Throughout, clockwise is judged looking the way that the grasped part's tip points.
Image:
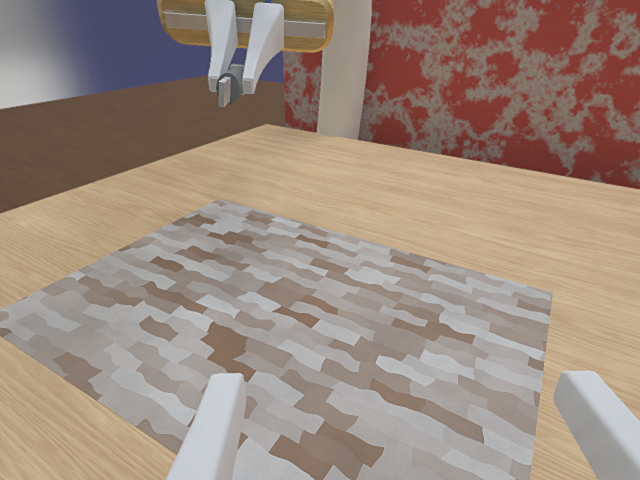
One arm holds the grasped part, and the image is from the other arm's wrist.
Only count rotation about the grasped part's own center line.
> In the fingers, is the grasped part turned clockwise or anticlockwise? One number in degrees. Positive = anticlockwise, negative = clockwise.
5

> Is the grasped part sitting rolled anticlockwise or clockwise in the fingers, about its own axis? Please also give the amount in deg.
Anticlockwise, 5°

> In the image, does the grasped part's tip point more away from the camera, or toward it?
Toward
